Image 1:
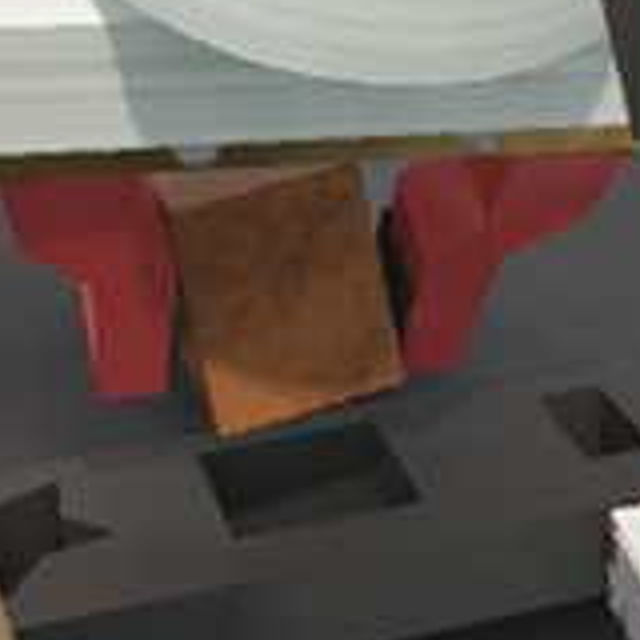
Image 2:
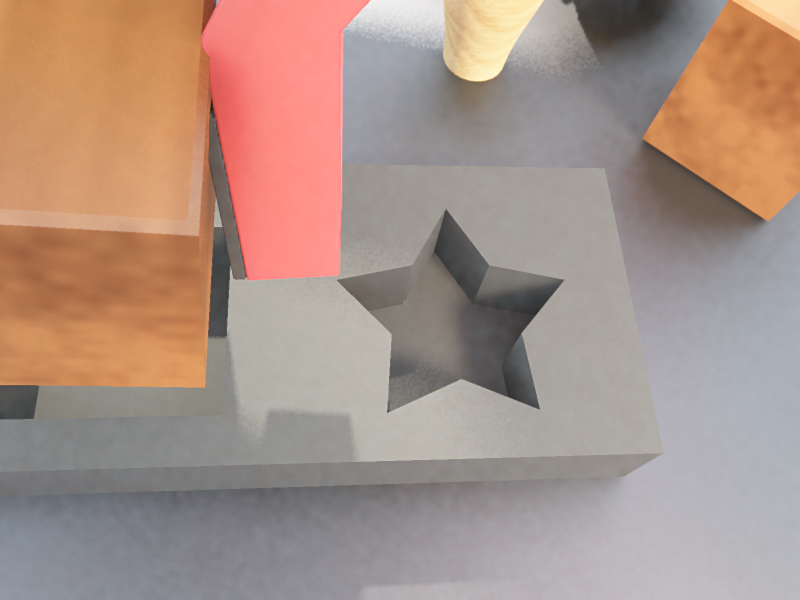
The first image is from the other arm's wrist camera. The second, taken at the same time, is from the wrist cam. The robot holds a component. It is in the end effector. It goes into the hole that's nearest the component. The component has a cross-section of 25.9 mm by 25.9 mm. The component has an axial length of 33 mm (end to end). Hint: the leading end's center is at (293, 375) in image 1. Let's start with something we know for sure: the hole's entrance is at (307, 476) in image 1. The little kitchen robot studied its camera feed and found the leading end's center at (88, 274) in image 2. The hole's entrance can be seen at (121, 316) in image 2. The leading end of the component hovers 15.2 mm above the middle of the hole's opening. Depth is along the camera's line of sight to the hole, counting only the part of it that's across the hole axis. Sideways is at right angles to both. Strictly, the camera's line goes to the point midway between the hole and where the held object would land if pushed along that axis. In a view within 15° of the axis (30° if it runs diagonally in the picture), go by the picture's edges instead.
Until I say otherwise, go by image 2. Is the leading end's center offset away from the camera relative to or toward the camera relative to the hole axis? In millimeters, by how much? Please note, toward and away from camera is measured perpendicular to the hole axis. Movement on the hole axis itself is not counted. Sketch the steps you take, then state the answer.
Image 2: leading end at (88, 274), hole at (121, 316)
Image 1: leading end at (293, 375), hole at (307, 476)
Let g be the gap along the axis, d the offset away from image 2's camera, and s the offset to the right in image 2
s ≈ -0.8 mm
In image 2 it looks 5.6 mm out along the axis: 0.47 g + 0.88 d + 0.01 s = 5.6
In image 1 it looks 14.2 mm out along the axis: 0.88 g - 0.35 d - 0.32 s = 14.2
Solving: g = 15.2 mm, d = -1.7 mm
Final answer: Toward, 1.7 mm
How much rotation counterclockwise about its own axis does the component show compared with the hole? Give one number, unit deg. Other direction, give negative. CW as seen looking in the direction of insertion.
1
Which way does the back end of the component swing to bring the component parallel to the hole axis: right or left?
Left
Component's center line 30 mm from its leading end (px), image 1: (247, 179)
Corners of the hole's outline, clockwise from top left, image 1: (197, 453), (373, 420), (424, 501), (233, 540)
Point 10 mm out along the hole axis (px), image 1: (301, 413)
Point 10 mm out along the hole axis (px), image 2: (100, 280)
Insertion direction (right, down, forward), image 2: [-0.10, 0.43, 0.90]
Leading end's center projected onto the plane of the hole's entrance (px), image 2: (121, 329)
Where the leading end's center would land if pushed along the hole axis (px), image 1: (302, 471)
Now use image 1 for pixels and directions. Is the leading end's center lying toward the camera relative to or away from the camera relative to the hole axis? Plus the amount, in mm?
Away, 1.8 mm
